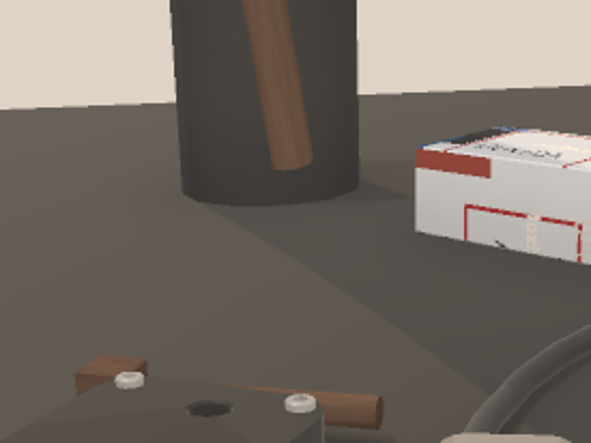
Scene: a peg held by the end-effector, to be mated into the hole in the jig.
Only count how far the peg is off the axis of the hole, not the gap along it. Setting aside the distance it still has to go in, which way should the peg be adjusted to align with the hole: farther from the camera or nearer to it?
Nearer
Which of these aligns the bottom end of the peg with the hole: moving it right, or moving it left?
left
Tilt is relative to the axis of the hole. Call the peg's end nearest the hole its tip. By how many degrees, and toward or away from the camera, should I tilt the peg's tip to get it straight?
8 degrees, toward the camera.
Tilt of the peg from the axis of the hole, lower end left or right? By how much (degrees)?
8° right
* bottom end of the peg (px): (292, 162)
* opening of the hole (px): (210, 407)
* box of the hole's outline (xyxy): [188, 400, 231, 415]
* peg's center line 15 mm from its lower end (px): (278, 79)
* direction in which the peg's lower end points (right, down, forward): [0.20, 0.85, 0.48]
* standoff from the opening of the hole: 39.7 mm
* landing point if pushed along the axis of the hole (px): (300, 376)
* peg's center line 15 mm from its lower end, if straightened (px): (290, 75)
